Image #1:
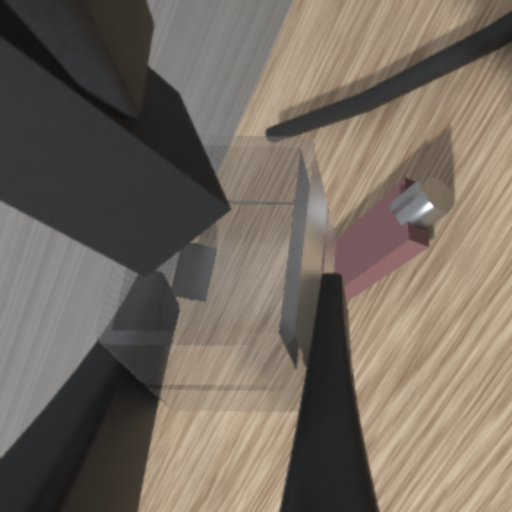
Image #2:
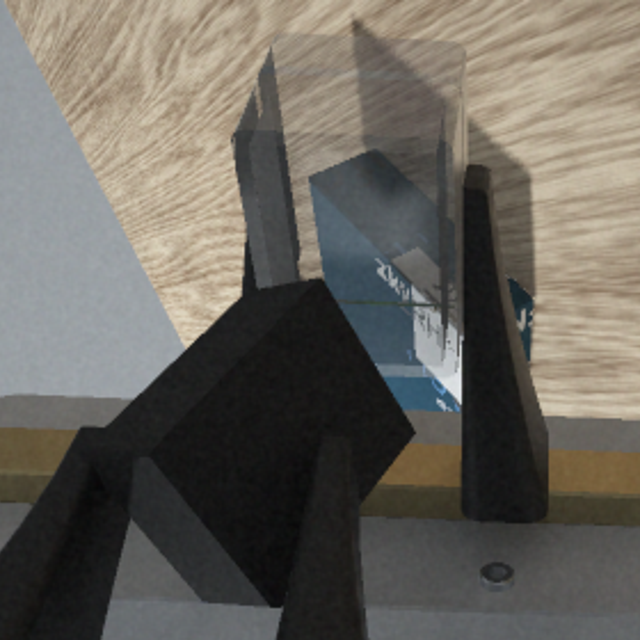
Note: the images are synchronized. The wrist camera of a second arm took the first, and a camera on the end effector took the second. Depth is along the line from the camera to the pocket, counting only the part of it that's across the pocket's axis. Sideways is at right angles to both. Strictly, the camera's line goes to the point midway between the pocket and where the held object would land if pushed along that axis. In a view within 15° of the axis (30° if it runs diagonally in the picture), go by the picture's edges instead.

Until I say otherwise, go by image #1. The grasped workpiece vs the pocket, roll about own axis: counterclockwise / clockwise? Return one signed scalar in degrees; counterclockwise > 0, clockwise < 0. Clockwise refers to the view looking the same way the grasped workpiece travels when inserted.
28

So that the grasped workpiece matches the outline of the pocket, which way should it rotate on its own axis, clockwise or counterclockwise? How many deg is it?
clockwise, 28 degrees

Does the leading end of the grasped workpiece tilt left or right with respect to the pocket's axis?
right

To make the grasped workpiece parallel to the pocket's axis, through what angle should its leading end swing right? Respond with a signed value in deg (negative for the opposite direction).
-23

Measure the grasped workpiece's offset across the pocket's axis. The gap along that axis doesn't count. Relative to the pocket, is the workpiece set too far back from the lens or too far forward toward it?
Too far forward toward the lens, 2.2 mm.

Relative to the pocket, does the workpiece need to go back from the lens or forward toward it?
Back from the lens, 2.2 mm.

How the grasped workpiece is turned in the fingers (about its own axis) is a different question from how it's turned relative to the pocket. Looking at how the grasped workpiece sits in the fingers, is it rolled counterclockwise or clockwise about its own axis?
counterclockwise

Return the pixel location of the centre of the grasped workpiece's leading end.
(166, 182)

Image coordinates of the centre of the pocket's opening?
(212, 232)

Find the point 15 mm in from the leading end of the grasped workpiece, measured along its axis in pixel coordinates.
(36, 90)

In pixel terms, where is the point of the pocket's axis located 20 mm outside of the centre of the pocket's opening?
(153, 117)

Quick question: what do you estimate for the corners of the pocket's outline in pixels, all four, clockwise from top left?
(154, 143), (300, 147), (278, 332), (111, 330)

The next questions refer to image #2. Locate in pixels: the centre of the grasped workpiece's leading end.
(335, 360)

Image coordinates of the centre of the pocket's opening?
(354, 266)

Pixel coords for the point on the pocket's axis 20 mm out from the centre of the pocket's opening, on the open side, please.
(328, 379)

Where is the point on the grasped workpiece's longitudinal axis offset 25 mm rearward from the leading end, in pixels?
(190, 522)

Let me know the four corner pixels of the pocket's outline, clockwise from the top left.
(248, 146), (436, 154), (443, 366), (284, 360)

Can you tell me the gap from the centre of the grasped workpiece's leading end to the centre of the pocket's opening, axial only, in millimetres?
13.4 mm

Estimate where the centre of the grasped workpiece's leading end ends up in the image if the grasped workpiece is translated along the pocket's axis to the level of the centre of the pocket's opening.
(351, 287)

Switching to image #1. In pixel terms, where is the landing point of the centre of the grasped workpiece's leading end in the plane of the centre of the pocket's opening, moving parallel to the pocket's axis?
(205, 251)

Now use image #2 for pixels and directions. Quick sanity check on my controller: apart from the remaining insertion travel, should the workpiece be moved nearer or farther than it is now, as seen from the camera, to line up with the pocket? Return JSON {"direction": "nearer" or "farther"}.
{"direction": "nearer"}

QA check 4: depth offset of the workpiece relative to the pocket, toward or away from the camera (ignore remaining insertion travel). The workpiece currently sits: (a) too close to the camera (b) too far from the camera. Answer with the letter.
b
